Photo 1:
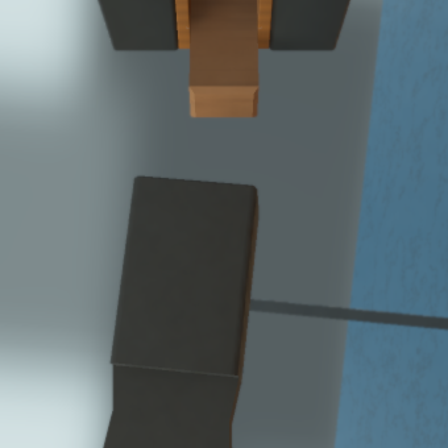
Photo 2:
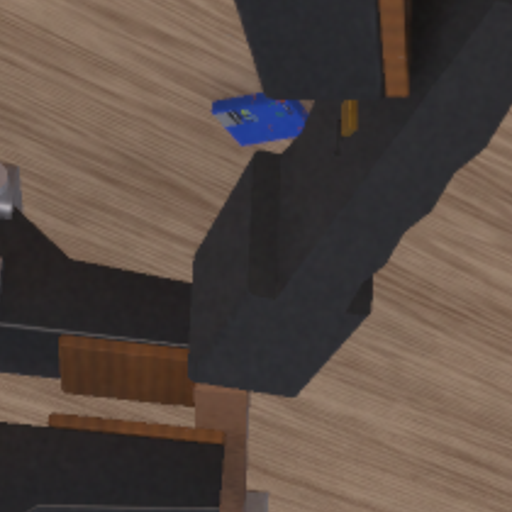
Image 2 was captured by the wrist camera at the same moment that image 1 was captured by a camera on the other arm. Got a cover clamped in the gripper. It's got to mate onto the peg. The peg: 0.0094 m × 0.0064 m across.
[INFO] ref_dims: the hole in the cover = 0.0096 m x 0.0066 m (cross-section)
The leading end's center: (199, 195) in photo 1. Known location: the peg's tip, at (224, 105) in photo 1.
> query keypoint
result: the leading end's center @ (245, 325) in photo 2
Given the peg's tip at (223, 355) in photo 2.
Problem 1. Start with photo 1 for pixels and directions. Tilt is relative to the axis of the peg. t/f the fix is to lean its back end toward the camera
true
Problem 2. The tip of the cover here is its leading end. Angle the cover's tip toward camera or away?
away
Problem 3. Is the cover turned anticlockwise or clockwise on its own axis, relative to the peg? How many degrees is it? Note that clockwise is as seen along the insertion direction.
Anticlockwise, 3 degrees
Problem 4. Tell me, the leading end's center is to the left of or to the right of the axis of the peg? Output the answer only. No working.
Left
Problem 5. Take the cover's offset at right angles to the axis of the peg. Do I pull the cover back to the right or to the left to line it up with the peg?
right
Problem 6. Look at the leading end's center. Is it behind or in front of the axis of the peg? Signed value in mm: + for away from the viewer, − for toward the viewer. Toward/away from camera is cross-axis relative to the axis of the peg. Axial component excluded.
+3
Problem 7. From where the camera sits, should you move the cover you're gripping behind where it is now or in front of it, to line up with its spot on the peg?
In front
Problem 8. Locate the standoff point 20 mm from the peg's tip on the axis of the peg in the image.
(224, 230)
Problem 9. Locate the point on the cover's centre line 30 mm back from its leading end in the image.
(173, 418)
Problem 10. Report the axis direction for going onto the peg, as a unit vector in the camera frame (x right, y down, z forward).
[0.00, -0.91, 0.42]
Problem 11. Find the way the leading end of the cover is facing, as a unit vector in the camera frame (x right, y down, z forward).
[0.11, -0.98, 0.16]
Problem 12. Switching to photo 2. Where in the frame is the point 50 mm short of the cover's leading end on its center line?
(407, 101)
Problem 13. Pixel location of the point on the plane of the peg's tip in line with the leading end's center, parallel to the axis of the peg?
(243, 381)
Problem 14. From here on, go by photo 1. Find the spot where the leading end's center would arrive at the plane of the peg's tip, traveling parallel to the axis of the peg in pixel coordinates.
(200, 118)
